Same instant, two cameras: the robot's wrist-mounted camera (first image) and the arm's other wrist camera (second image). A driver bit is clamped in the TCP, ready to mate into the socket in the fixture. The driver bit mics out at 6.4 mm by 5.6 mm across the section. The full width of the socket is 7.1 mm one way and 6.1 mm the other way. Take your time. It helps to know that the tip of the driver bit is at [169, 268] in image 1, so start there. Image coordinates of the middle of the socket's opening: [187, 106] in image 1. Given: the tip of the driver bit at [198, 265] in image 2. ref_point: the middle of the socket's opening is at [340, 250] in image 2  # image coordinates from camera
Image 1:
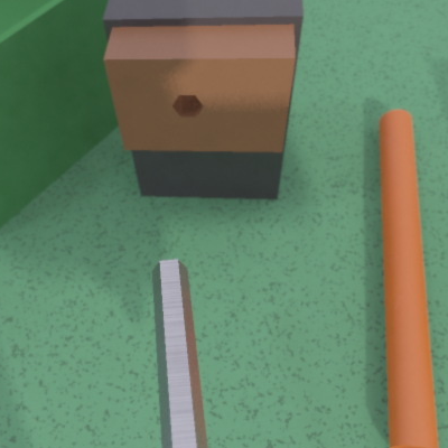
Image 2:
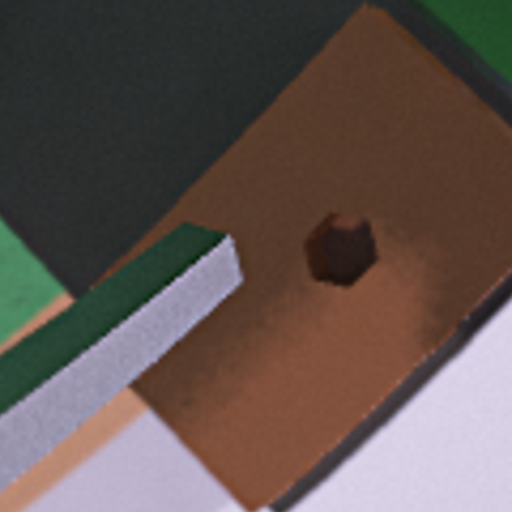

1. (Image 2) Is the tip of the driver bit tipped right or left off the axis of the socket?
right

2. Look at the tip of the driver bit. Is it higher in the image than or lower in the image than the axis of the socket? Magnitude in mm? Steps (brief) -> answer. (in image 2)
Tip at [198, 265], socket at [340, 250]
Gap along the axis ≈ 40.6 mm
Pushed straight in, it lands at [325, 235]
Its miss has a component of 16.7 px up in the image
Scale that way ≈ 11.4 px/mm
Offset = 16.7 / 11.4 = 1.5 mm
So: 1.5 mm higher

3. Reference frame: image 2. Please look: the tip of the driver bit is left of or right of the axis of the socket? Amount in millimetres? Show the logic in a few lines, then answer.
Tip at [198, 265], socket at [340, 250]
Gap along the axis ≈ 40.6 mm
Pushed straight in, it lands at [325, 235]
Its miss has a component of 14.0 px left
Scale that way ≈ 11.41 px/mm
Offset = 14.0 / 11.41 = 1.2 mm
So: 1.2 mm left

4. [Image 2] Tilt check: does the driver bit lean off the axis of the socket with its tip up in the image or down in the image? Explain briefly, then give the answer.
Tip at [198, 265]
30 mm back along its center line: [6, 417]
If it were straight, that would be at [33, 300]
The difference has a component of 117.4 px down in the image
At about 19.32 px/mm, that's 117.4 / 19.32 = 6.1 mm
Its rear end leans asin(6.1 / 30) = 12° that way, so its tip points up in the image
So: up
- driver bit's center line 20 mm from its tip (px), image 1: [178, 368]
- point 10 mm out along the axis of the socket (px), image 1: [183, 139]
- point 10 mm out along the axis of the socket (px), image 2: [316, 257]
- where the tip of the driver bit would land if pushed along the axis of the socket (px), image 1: [188, 113]

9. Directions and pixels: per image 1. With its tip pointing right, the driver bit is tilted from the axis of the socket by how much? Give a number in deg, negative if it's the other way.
-9
